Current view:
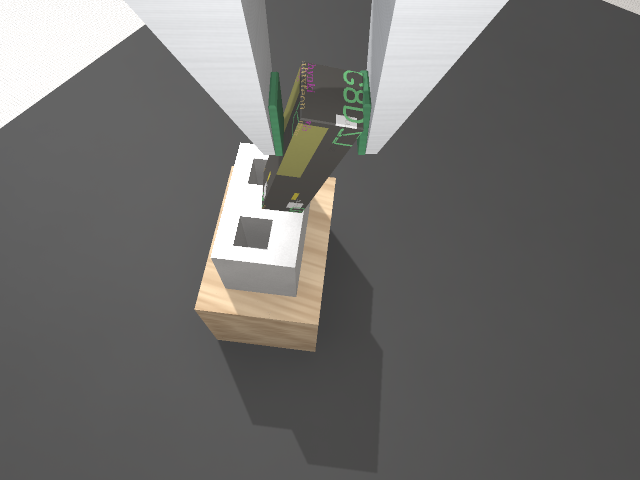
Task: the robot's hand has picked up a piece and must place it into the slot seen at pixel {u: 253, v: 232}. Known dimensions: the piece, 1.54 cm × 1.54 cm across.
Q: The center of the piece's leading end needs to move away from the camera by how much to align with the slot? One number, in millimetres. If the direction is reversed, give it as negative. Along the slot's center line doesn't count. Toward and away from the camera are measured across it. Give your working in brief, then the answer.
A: Leading end at (282,192), slot at (253,232)
Gap along the axis ≈ 42.7 mm
Pushed straight in, it lands at (286,242)
Its miss has a component of 14.5 px nearer to the camera
Scale that way ≈ 1.86 px/mm
Offset = 14.5 / 1.86 = 7.8 mm
=> 7.8

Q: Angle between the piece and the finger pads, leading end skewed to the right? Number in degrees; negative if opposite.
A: -16

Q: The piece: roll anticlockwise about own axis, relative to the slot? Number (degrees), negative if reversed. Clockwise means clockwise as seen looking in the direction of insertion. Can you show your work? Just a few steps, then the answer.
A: Across its leading end, its midline runs from (262,189) to (302,194)
Matched to the slot, that would run from (262,187) to (302,196)
So it's rolled about 7° anticlockwise
=> 7

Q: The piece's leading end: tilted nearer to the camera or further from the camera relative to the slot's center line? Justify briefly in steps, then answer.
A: Leading end at (282,192)
50 mm back along its center line: (315,128)
If it were straight, that would be at (274,92)
The difference has a component of 34.8 px nearer to the camera
At about 2.77 px/mm, that's 34.8 / 2.77 = 12.6 mm
Its top leans asin(12.6 / 50) = 15° that way, so its leading end points further from the camera
=> Further

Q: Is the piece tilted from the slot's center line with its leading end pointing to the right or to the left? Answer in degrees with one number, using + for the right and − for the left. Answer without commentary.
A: -11

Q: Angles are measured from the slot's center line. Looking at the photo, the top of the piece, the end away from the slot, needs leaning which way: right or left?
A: left

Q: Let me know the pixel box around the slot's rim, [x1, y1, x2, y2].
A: [232, 215, 273, 249]

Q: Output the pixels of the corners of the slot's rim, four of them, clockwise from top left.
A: (239,215), (273,219), (267,249), (232,245)
